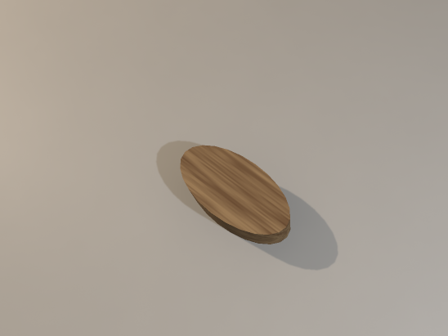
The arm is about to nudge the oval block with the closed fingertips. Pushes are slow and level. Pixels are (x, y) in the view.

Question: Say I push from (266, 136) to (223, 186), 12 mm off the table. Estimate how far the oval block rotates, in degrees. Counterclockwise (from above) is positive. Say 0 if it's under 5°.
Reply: 39
